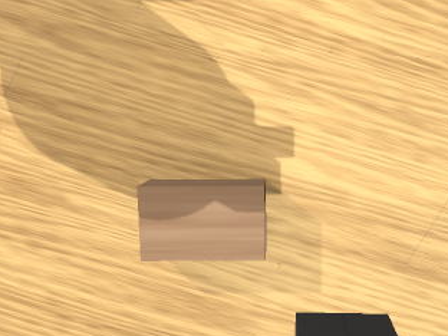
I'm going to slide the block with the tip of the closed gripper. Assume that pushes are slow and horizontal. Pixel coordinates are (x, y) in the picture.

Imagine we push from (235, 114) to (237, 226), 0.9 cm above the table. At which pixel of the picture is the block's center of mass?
(205, 218)

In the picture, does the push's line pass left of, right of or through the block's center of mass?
Right of it

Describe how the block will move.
It slides, and turns clockwise by about 25° (seen from above).
